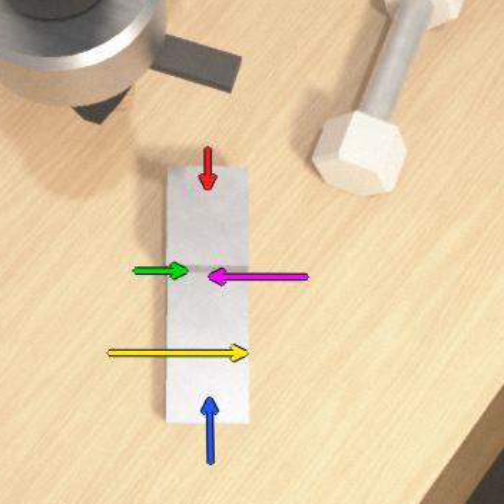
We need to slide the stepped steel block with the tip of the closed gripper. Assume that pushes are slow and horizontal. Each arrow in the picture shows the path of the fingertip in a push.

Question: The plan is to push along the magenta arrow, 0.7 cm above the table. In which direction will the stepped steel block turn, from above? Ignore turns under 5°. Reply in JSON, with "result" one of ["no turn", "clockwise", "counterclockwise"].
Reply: {"result": "no turn"}
